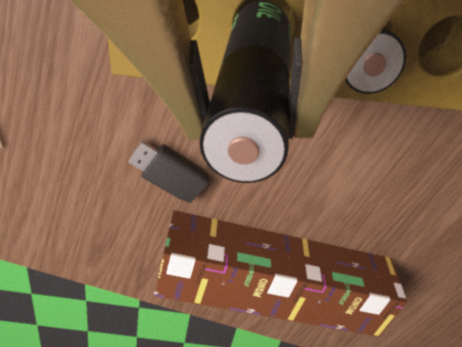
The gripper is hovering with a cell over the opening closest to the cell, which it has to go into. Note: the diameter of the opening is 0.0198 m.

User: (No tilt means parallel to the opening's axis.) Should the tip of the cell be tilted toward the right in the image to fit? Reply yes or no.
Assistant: no
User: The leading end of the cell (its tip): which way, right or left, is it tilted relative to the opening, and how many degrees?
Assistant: Right, 4.4°
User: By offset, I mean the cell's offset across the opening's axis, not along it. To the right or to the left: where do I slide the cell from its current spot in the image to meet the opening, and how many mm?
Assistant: To the right, 1.1 mm
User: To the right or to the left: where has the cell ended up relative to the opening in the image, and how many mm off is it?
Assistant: To the left, 1.1 mm
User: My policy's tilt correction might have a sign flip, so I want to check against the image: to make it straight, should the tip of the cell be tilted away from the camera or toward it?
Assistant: The tip should be tilted away from the camera.
